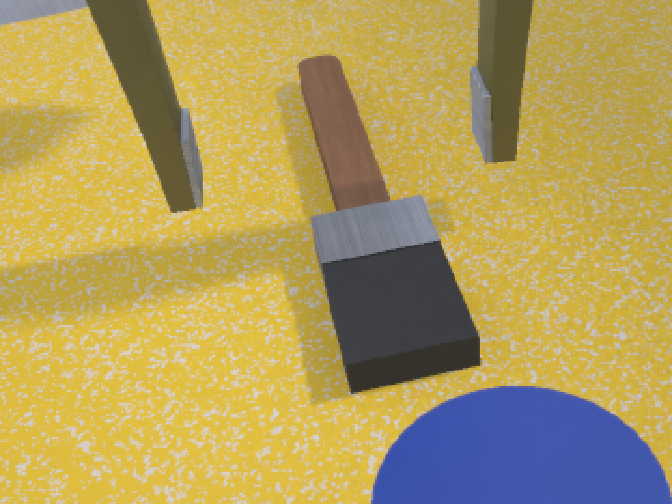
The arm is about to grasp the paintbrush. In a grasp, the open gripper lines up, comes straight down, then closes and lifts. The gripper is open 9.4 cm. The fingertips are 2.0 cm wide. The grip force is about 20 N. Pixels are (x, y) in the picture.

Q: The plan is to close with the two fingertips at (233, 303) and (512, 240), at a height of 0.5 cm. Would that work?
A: Yes
